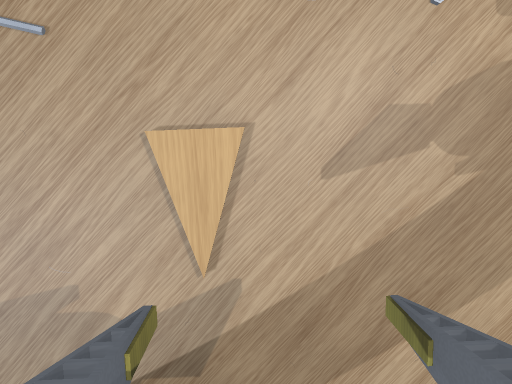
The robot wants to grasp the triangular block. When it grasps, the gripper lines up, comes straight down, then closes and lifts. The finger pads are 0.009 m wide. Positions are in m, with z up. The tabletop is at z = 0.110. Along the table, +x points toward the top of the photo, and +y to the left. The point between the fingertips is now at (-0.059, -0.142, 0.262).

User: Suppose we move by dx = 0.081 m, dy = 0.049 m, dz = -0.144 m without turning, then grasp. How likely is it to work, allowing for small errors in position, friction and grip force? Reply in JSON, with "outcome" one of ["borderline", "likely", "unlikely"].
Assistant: {"outcome": "likely"}

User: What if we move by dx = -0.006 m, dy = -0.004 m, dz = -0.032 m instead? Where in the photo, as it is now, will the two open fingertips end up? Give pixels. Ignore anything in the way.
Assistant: (179, 298) and (368, 290)

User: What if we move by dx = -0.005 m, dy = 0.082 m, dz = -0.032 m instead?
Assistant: (10, 298) and (204, 290)

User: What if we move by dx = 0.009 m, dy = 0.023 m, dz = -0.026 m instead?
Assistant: (121, 273) and (320, 266)

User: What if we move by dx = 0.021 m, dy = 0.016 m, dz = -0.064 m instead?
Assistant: (153, 232) and (318, 226)

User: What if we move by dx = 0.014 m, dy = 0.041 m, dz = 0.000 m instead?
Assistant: (58, 284) and (292, 275)

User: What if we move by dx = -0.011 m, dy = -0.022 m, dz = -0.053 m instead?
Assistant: (217, 290) and (387, 283)

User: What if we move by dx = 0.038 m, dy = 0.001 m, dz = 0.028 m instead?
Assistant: (130, 246) and (417, 235)

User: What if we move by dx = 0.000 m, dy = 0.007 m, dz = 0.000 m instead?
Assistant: (140, 315) and (369, 305)
